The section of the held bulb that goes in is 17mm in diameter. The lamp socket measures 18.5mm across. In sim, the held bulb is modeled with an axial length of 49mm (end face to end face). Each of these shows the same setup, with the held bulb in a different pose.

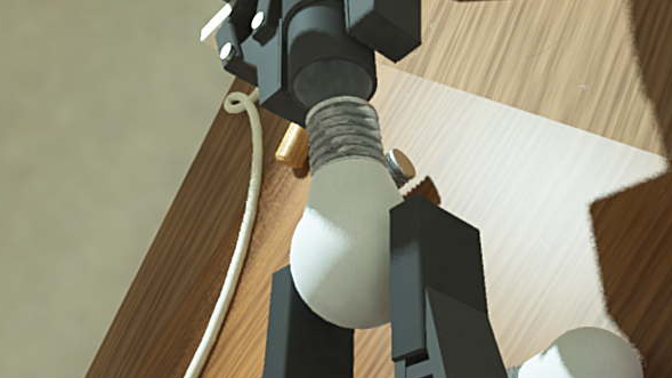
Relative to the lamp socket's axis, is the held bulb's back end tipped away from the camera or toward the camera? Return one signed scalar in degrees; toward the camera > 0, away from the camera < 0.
-2
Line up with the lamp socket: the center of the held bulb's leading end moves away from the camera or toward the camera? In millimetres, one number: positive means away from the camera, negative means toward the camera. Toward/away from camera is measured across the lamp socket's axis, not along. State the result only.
1.5
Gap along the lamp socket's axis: 10.7 mm

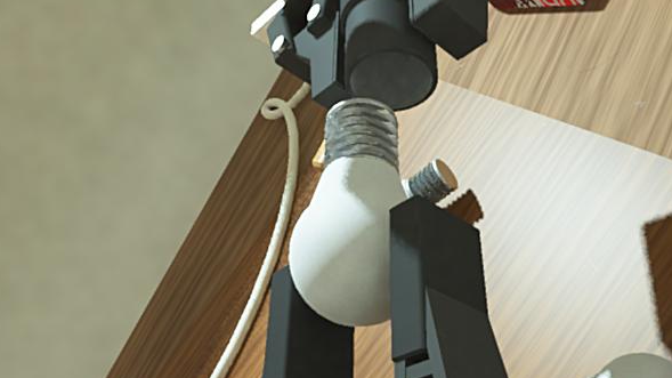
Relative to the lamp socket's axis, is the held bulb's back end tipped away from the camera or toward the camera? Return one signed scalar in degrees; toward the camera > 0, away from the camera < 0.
0
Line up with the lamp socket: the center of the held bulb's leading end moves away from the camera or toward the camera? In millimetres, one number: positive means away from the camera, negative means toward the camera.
-6.9
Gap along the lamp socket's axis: 5.6 mm

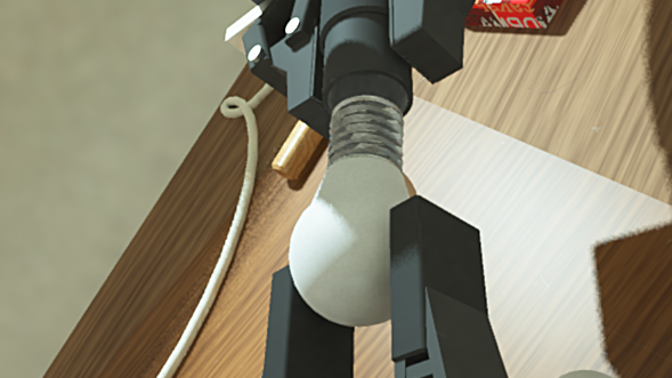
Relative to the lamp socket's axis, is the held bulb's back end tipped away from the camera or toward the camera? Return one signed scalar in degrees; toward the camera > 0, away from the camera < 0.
-2
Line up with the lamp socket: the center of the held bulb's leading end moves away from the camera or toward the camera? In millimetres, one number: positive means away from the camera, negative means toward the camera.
0.0
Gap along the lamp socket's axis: 5.0 mm

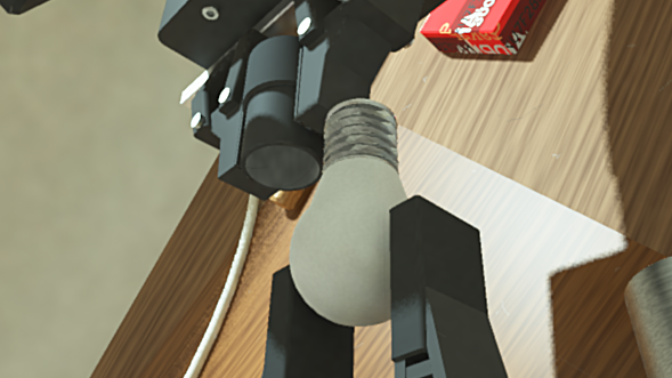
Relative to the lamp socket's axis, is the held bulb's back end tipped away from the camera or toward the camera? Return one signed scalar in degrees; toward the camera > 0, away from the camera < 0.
0
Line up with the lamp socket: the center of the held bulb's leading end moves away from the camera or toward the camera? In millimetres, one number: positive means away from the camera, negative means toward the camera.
20.2
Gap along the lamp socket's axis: 0.2 mm

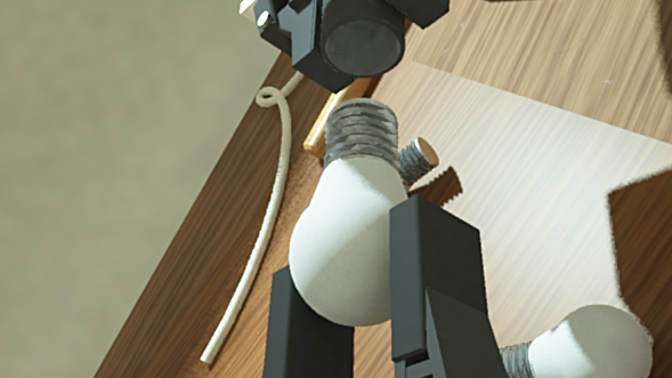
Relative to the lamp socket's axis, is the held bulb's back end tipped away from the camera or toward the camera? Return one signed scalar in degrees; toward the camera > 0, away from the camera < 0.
0
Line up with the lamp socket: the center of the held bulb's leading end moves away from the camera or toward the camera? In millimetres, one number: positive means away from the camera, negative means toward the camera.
0.0
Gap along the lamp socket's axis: 23.3 mm

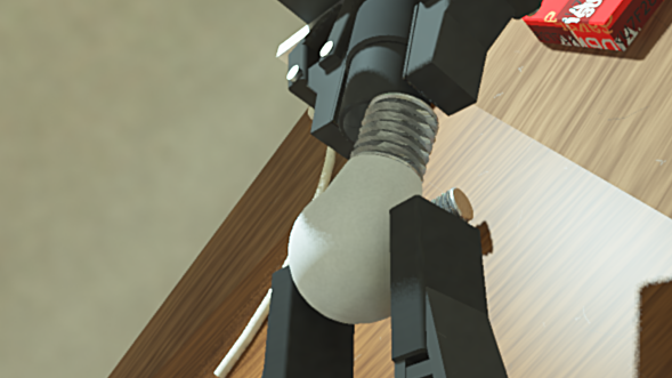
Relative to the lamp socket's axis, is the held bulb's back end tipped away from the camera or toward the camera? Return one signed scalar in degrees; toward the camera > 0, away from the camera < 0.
-5
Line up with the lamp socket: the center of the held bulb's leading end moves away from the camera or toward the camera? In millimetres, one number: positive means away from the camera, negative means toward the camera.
8.0
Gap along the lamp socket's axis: 1.3 mm

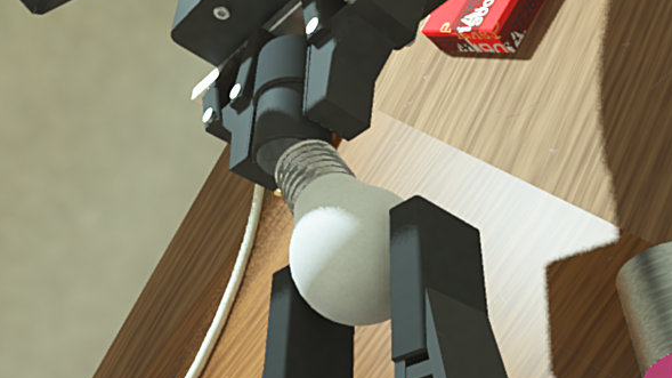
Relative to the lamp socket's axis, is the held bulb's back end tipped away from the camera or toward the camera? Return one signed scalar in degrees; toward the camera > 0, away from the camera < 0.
25
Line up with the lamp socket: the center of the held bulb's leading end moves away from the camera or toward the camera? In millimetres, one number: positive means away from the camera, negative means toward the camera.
13.6
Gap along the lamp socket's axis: 12.5 mm

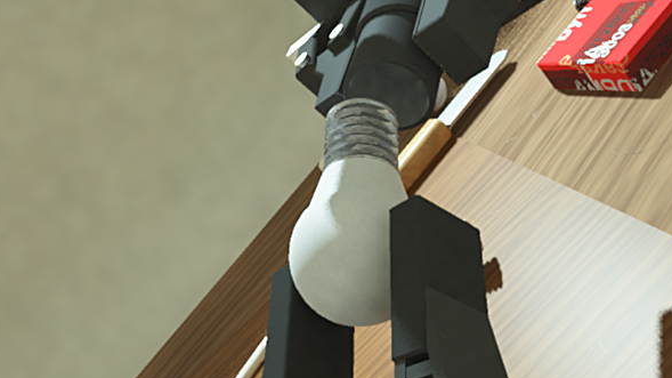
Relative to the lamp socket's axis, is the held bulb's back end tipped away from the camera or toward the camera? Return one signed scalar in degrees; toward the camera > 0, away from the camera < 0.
-5
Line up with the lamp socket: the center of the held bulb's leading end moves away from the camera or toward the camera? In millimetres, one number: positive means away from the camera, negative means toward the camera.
-6.7
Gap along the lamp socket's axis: 2.9 mm
